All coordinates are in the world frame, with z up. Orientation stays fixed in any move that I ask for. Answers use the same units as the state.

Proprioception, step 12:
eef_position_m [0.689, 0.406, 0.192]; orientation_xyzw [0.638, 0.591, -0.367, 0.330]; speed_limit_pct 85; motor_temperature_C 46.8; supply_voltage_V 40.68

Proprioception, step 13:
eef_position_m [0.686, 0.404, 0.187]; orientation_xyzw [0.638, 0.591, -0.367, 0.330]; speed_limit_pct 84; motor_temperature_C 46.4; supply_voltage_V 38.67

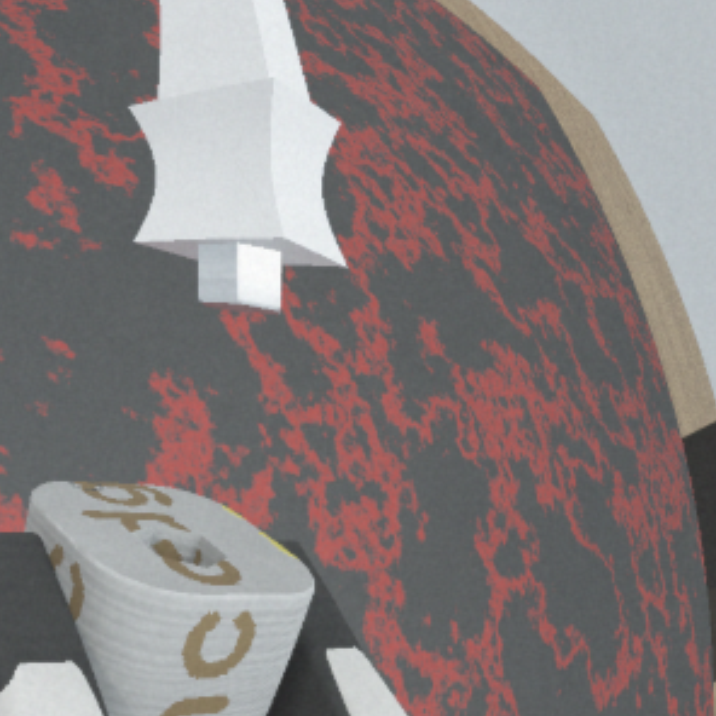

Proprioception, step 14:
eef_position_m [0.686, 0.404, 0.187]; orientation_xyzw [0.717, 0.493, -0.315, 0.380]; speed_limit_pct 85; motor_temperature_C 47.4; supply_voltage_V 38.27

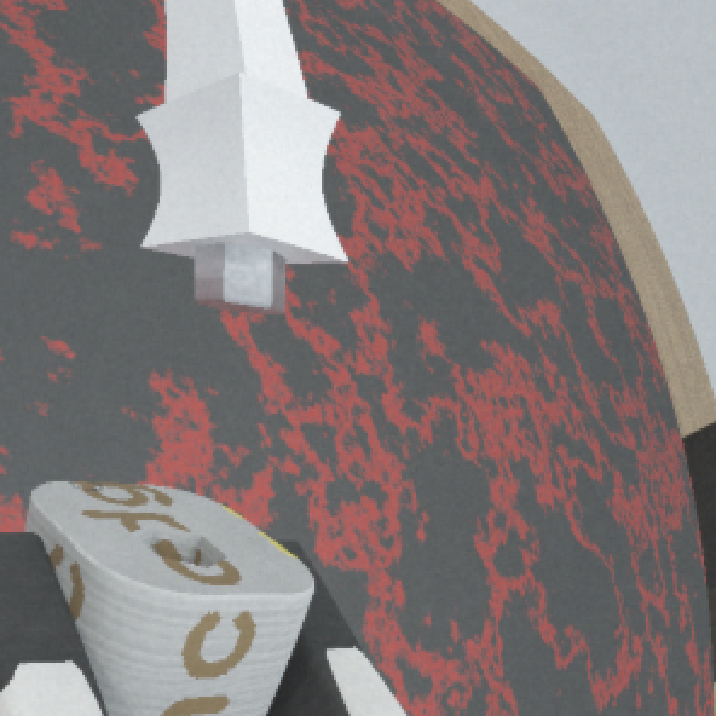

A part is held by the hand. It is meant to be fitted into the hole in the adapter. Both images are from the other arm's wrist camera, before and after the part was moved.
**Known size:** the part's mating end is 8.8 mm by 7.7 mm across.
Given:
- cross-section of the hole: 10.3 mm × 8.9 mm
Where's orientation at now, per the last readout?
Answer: [0.717, 0.493, -0.315, 0.380]
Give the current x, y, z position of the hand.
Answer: [0.686, 0.404, 0.187]
